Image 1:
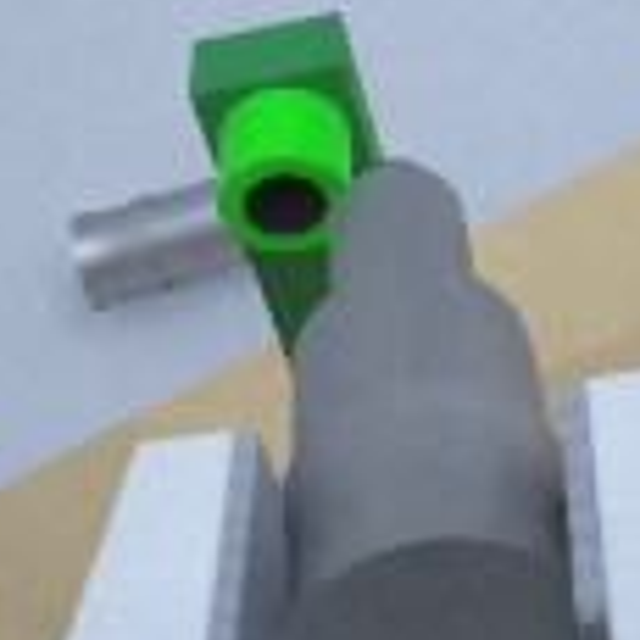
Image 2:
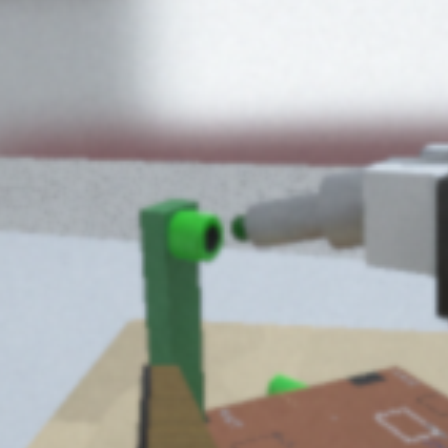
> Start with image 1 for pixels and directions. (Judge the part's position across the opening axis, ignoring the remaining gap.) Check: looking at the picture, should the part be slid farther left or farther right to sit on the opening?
Farther left
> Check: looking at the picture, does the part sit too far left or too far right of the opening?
Too far right
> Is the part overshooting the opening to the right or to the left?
right
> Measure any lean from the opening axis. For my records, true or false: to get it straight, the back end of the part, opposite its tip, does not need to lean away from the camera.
False
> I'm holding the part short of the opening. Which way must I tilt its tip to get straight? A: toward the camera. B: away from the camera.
A
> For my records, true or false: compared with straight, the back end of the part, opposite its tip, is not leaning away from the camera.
True
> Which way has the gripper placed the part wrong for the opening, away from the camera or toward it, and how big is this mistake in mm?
Toward the camera, 2.0 mm.
